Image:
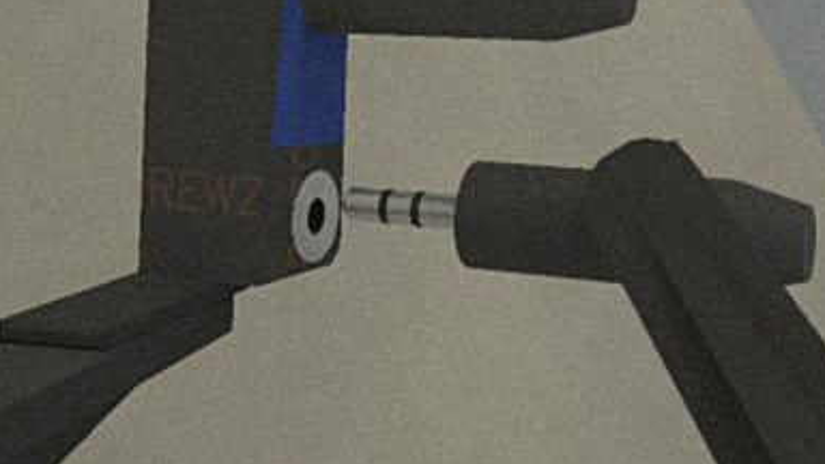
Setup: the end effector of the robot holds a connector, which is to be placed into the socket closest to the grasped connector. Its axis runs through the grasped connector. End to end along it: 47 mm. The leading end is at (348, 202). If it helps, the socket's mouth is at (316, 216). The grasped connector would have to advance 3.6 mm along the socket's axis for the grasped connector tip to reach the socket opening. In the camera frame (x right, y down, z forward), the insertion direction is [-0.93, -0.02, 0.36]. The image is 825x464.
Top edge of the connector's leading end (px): (350, 190)
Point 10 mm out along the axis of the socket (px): (404, 224)
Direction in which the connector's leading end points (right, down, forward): [-0.93, -0.02, 0.36]
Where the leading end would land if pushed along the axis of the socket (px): (317, 200)
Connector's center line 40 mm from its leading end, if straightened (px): (736, 236)
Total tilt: 0.2°
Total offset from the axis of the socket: 1.6 mm
